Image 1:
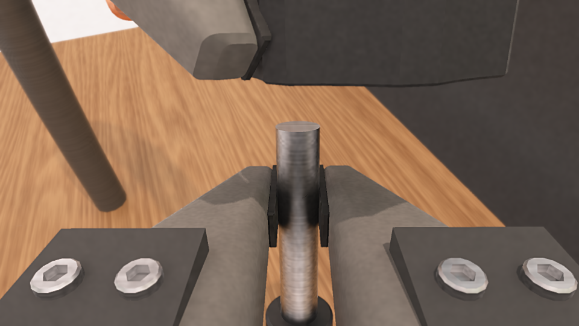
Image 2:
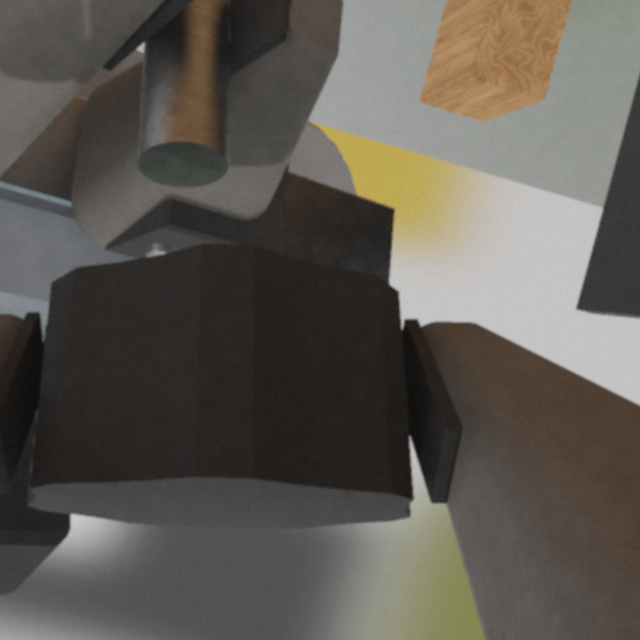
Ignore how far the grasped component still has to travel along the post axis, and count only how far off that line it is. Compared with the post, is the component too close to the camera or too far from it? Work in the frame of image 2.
Too far
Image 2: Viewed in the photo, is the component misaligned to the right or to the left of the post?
Right
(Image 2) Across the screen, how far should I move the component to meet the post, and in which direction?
3.8 mm to the left
